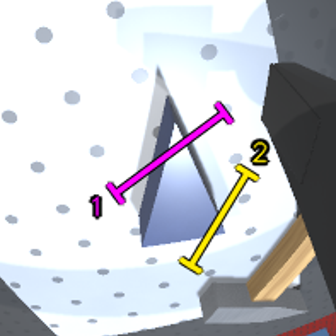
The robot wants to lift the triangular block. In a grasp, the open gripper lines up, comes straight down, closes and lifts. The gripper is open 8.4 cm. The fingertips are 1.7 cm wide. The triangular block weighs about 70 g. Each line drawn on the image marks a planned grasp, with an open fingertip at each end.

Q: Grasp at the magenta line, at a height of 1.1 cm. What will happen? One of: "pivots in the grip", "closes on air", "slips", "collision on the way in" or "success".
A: success
